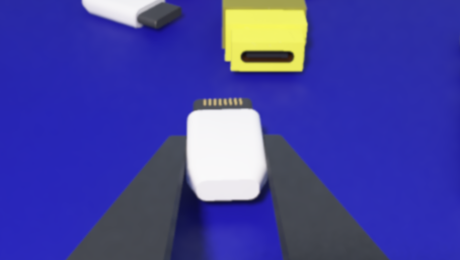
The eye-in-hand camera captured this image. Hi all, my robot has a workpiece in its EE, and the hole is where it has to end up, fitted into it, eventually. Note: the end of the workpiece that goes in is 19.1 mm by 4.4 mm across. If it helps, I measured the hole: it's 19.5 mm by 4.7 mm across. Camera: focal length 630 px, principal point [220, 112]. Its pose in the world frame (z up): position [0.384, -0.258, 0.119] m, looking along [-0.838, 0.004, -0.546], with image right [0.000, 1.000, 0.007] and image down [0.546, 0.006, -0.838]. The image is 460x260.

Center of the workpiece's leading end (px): [222, 103]
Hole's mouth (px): [267, 56]
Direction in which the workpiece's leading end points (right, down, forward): [-0.03, -0.55, 0.84]
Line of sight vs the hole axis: 28 degrees
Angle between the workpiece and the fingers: 18 degrees
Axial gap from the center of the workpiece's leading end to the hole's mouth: 33.6 mm
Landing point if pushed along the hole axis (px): [222, 55]
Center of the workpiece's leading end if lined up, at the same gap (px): [273, 105]
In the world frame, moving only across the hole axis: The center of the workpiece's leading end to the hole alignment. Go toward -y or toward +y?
+y
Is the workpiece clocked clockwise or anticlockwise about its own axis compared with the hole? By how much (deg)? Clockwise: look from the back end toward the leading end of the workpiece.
Anticlockwise, 1 degree
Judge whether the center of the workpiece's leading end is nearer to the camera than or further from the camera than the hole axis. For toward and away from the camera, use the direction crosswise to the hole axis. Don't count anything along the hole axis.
Nearer
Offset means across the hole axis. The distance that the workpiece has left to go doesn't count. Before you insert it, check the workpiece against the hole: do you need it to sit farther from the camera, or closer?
Farther
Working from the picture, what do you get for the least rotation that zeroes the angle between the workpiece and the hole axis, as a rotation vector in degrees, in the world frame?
[0, 0, -2]
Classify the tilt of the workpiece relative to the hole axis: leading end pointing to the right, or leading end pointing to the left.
Left
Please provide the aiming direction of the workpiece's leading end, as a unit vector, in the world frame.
[-1.00, -0.03, 0.00]
